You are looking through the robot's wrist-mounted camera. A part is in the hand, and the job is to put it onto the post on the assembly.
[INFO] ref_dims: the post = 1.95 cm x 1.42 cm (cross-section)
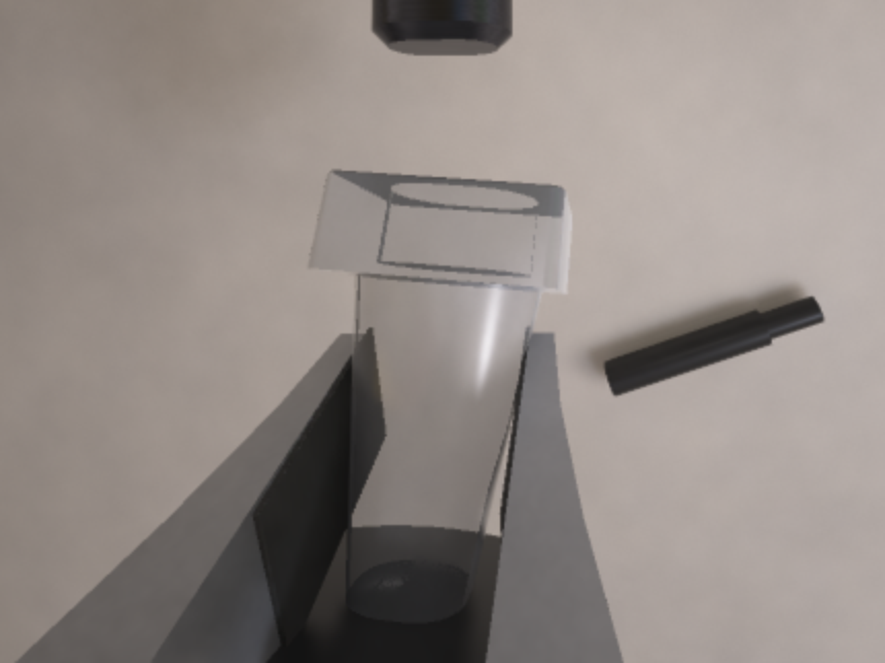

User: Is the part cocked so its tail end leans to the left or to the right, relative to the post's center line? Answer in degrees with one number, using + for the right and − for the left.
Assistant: -8
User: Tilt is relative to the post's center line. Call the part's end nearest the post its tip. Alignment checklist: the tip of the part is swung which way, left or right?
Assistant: right
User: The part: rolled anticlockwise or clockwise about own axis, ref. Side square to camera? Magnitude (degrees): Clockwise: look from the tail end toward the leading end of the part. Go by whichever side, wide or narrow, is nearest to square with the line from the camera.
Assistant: 15 degrees anticlockwise
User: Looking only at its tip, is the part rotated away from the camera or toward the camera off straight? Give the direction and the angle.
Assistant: Away from the camera, 13°
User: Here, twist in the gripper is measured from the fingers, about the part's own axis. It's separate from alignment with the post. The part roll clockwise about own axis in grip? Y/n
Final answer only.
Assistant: No
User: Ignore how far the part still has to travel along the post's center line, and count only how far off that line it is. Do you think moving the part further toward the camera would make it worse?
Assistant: Yes
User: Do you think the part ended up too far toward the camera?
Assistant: Yes
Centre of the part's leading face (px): (465, 197)
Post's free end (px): (443, 48)
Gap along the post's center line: 20.9 mm
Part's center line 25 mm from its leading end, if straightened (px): (466, 383)
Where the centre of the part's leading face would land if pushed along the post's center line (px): (464, 44)
